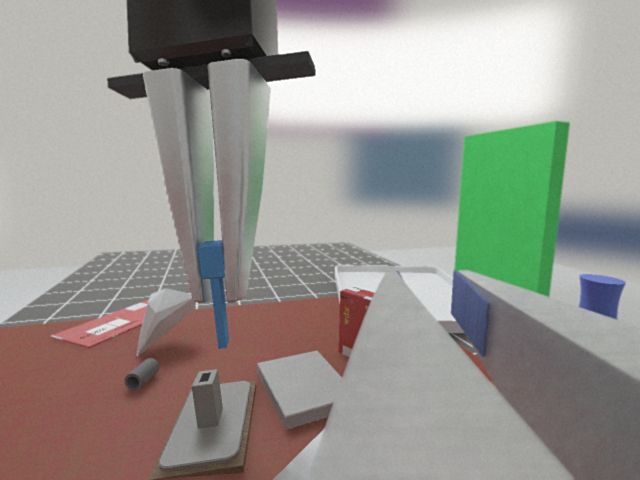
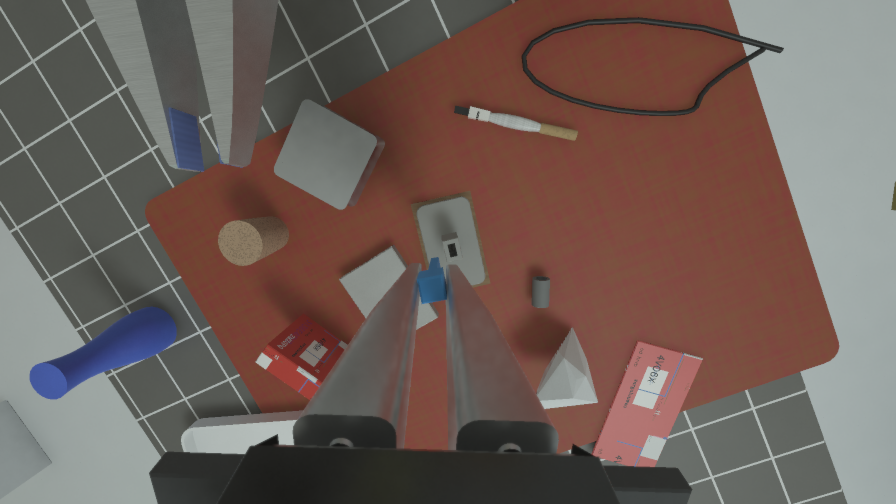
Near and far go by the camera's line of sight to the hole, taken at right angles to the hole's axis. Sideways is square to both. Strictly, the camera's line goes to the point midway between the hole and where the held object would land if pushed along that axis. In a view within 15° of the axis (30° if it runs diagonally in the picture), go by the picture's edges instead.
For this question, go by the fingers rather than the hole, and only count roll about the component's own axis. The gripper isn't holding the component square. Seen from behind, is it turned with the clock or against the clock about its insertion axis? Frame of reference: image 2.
It's turned against the clock.
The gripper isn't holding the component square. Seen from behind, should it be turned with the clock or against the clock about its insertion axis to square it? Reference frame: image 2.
It should be turned with the clock.
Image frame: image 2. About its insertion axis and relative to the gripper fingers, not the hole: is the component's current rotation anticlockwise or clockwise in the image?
anticlockwise
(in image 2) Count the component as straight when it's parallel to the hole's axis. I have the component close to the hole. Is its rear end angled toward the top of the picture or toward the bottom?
Top
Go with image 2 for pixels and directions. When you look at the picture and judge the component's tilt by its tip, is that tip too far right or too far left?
The tip is too far right.
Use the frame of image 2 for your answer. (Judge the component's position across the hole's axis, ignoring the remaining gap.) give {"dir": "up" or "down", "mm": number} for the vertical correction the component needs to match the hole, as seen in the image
{"dir": "up", "mm": 5.4}
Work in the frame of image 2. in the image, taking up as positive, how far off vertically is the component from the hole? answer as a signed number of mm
-5.4 mm
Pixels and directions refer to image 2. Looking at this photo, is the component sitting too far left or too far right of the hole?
It's sitting too far left.
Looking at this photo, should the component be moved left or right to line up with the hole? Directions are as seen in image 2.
It should be moved right.
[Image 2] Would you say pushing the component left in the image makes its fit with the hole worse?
Yes
